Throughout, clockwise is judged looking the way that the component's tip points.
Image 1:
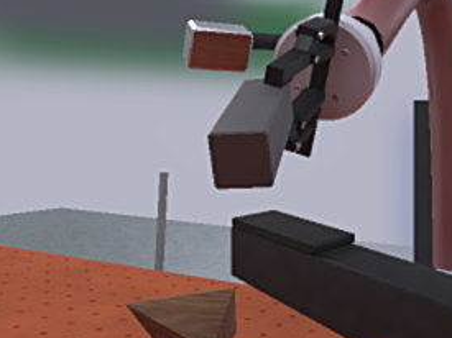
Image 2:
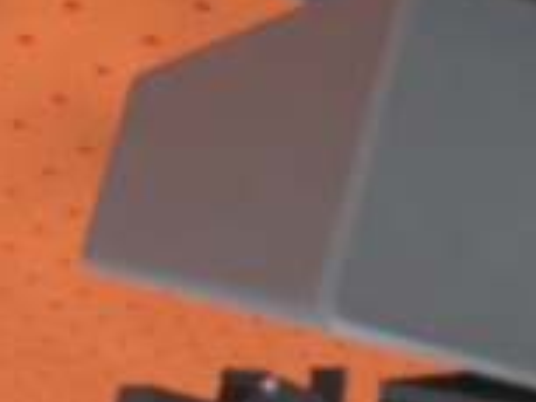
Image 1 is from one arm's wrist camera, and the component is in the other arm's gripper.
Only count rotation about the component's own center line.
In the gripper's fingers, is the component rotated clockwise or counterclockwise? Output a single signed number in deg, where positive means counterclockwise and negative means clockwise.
-16

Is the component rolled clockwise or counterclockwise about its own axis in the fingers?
clockwise
